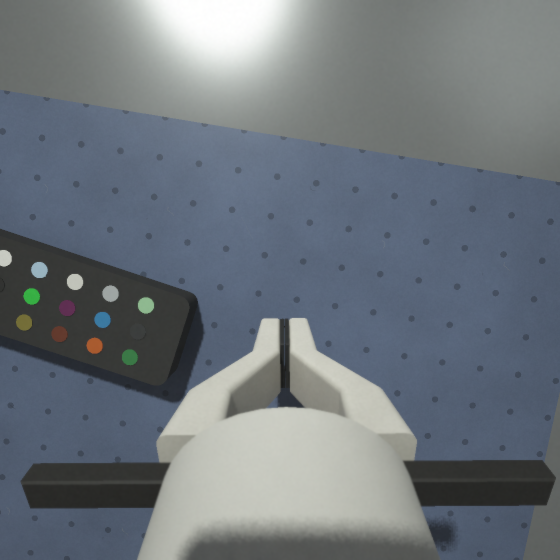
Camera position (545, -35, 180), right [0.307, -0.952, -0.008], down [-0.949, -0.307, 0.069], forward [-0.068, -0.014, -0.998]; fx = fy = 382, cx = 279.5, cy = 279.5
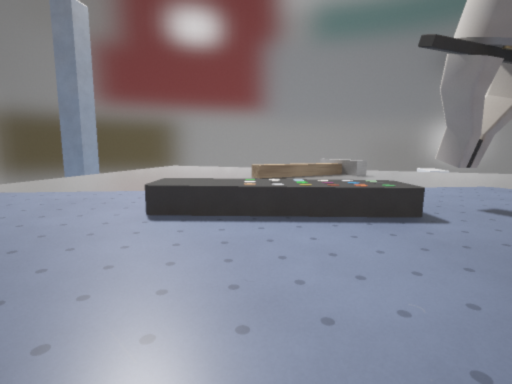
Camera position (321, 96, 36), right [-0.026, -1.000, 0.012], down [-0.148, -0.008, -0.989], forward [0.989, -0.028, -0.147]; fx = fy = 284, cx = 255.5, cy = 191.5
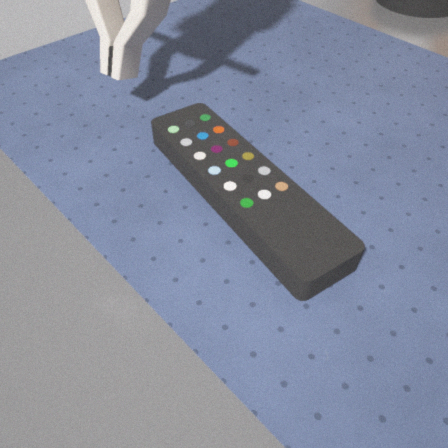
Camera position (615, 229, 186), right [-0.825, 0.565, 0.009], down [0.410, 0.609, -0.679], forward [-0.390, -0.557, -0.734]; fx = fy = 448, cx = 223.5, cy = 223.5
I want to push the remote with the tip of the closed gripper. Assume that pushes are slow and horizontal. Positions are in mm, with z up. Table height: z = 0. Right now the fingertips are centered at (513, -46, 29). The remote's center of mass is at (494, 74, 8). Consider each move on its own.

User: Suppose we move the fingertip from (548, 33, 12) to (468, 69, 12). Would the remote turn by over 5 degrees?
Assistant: Yes.

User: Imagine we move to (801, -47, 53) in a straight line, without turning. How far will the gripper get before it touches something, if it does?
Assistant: All the way

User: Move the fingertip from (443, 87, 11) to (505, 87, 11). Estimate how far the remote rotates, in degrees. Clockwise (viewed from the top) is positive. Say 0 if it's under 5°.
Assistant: 26

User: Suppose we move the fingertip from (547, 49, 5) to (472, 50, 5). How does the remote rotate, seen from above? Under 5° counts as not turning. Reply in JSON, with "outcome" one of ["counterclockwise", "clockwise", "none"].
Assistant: {"outcome": "clockwise"}

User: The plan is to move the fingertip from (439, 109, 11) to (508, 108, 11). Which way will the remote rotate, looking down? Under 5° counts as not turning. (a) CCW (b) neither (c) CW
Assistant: c
